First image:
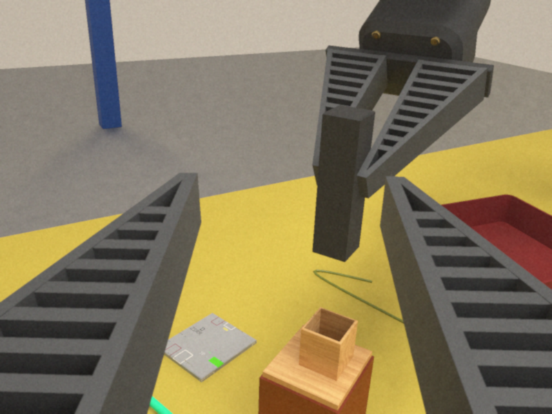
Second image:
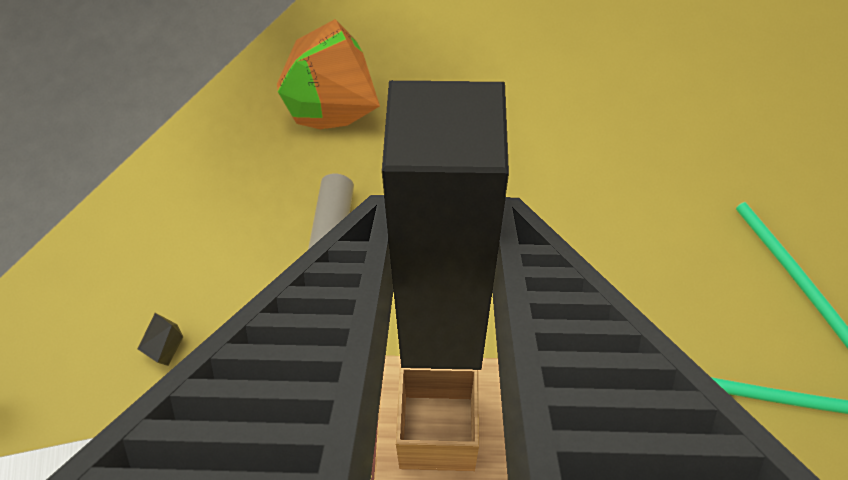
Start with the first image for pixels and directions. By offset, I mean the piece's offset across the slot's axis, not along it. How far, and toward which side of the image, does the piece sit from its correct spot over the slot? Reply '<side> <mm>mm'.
left 0.7mm
